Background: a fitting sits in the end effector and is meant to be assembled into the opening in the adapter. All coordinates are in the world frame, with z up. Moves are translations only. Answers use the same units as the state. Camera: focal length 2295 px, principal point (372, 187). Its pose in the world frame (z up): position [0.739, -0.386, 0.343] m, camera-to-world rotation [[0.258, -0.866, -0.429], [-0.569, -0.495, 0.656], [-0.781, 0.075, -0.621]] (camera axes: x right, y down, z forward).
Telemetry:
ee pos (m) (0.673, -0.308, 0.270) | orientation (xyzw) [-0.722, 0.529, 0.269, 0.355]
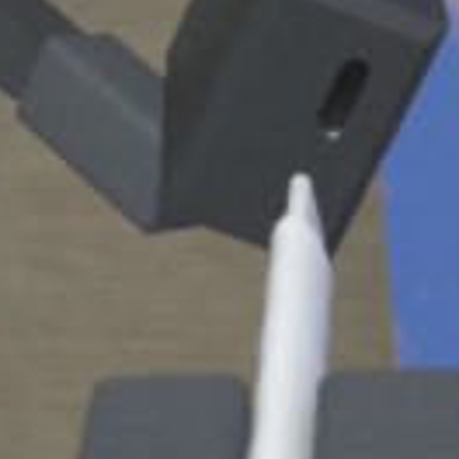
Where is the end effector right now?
(0.673, -0.308, 0.270)

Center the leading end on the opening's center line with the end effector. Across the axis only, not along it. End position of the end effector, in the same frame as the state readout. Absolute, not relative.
(0.674, -0.310, 0.267)

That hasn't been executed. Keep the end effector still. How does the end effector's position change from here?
(0.000, 0.000, 0.000)

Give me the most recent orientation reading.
[-0.722, 0.529, 0.269, 0.355]
